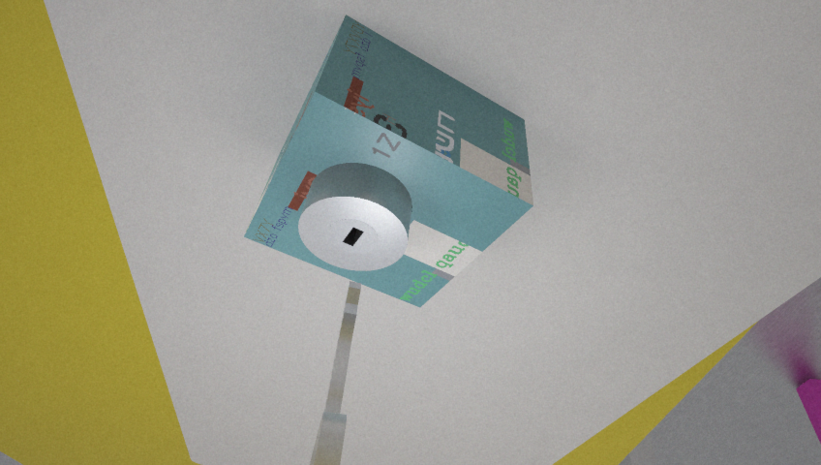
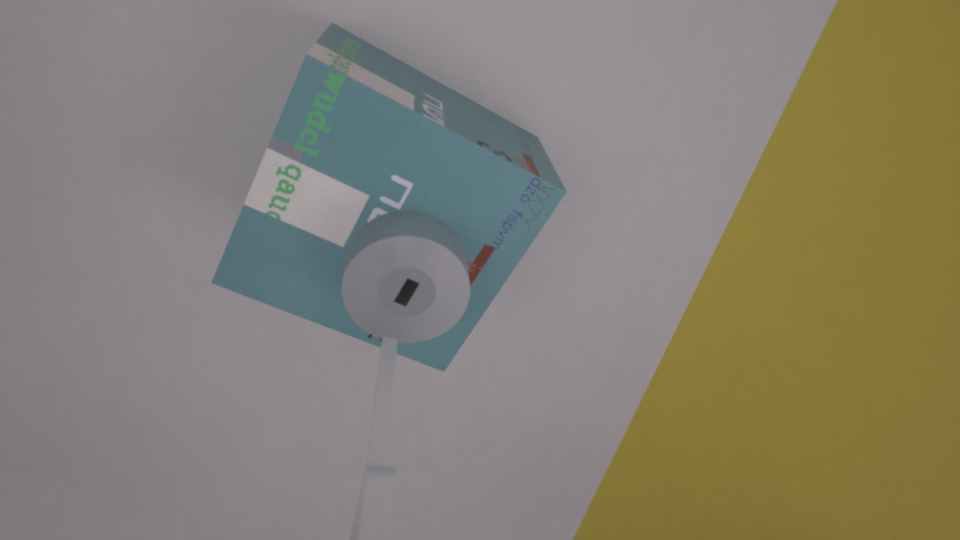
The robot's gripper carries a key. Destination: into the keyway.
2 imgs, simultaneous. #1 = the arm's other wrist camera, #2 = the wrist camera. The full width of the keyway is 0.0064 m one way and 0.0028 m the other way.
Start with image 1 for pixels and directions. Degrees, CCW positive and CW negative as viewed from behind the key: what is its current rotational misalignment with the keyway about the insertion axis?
16°
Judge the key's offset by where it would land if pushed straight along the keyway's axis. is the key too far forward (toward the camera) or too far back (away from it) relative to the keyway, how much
too far forward, 1.7 mm
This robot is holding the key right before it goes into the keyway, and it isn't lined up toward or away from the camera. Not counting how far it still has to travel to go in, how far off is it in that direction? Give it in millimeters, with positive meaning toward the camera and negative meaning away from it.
+1.7 mm
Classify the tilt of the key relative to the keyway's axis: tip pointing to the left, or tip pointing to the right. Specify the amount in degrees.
Left, 1°
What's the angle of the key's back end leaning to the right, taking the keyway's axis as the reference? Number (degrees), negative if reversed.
1
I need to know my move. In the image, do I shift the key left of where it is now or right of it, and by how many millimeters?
Left of it, 2.7 mm
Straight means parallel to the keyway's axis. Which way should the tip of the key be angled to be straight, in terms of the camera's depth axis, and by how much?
Toward the camera, 5°
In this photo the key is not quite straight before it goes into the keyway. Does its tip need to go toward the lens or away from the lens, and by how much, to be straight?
Toward the lens, 5°
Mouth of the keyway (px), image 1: (353, 236)
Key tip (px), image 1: (354, 284)
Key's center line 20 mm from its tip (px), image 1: (340, 366)
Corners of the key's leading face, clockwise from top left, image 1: (349, 281), (361, 283), (359, 288), (348, 286)
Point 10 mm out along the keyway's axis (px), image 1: (345, 269)
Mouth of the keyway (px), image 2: (406, 292)
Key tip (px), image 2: (388, 341)
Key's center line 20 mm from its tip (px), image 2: (379, 427)
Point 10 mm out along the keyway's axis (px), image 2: (405, 321)
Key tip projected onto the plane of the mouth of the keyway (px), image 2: (392, 297)
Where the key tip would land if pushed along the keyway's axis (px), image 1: (365, 234)
